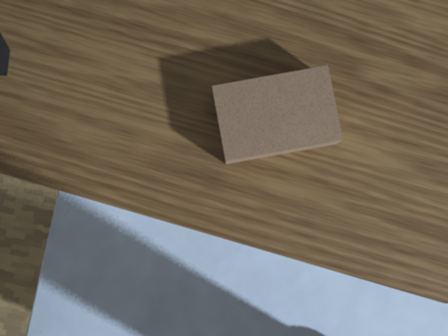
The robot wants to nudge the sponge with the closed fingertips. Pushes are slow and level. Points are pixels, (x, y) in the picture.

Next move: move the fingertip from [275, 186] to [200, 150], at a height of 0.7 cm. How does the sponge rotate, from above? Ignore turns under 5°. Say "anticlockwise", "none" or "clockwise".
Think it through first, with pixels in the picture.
In the picture, it goes mostly left.
The center of mass is at [275, 116].
The push's line passes below the center of mass.
Pushing left, below the center of mass, turns it clockwise.
Answer: clockwise
